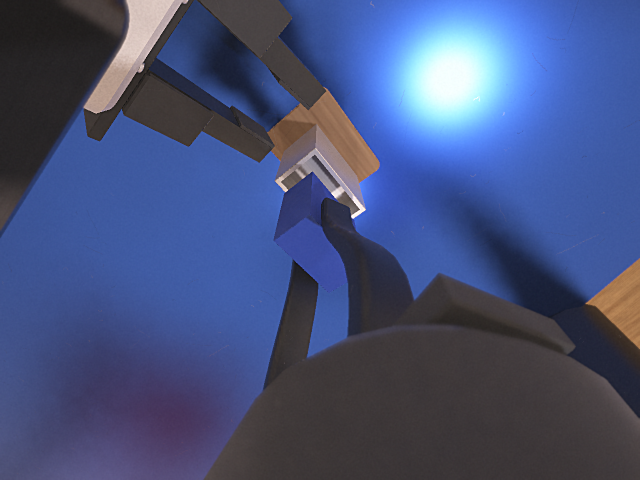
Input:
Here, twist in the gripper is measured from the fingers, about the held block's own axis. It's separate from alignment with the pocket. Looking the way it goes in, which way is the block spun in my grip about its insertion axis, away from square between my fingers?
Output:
Clockwise

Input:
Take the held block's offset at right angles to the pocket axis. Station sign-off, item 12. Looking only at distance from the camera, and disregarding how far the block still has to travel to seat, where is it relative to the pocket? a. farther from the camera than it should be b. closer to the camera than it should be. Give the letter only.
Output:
a

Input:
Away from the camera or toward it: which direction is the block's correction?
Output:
Toward the camera.

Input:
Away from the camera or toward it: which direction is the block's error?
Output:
Away from the camera.
